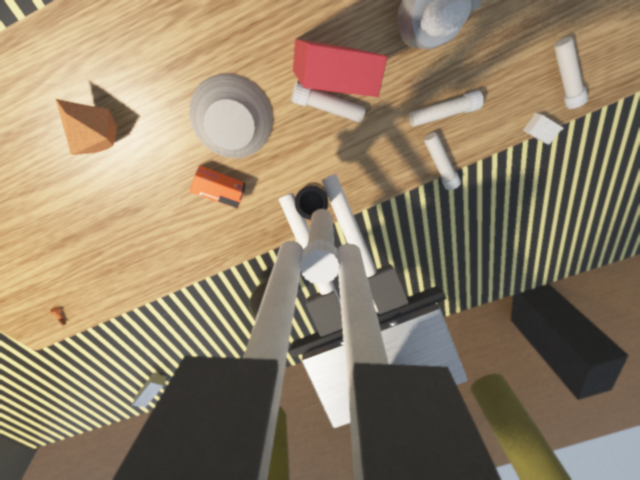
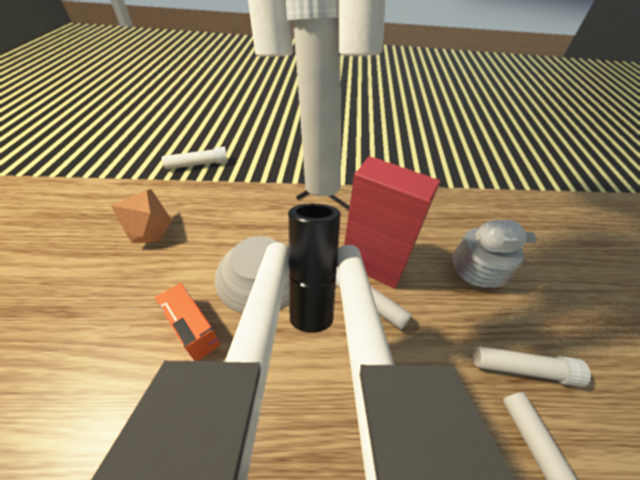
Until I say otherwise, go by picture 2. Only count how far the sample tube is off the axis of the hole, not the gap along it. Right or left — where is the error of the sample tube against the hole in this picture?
Right
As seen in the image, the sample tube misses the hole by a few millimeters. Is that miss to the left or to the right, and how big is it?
To the right, 2.8 mm
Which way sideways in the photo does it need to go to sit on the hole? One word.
left
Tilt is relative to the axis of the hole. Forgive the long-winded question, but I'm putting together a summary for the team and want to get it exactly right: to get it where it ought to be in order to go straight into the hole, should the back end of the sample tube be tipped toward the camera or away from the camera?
Away
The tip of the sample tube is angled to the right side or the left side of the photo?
It is angled to the right side.
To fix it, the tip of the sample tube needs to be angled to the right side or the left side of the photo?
It needs to be angled to the left side.
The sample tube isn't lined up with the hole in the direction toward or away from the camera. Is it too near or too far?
Too near
